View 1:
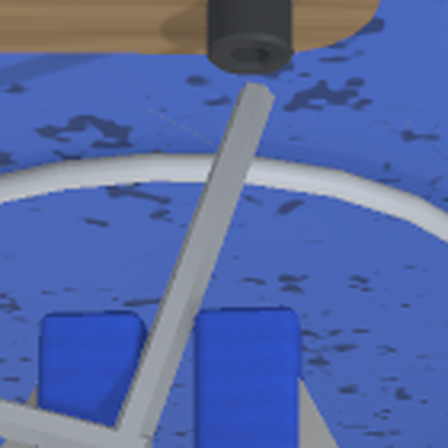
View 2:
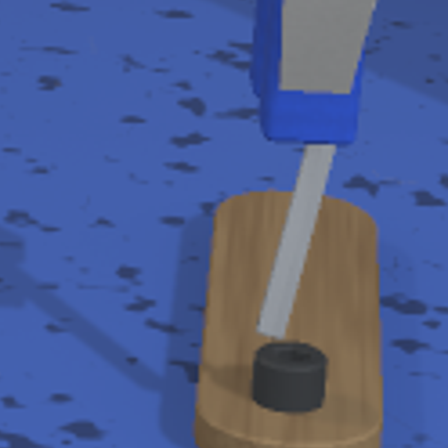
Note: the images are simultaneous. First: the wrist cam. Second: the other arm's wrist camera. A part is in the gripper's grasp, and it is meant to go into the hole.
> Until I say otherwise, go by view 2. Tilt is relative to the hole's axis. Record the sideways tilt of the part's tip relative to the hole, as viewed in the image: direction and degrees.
Left, 10°
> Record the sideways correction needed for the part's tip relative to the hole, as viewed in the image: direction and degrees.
Right, 10°
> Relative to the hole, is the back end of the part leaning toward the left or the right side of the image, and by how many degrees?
Toward the right side, 10 degrees
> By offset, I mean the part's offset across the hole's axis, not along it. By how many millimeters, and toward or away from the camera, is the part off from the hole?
0.8 mm toward the camera.
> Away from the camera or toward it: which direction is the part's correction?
Away from the camera.
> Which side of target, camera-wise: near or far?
Near.
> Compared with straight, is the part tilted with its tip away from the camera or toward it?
It's tilted with its tip toward the camera.
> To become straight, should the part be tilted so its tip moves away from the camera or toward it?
It should be tilted so its tip moves away from the camera.
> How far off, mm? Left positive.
2.4 mm
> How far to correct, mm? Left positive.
-2.4 mm
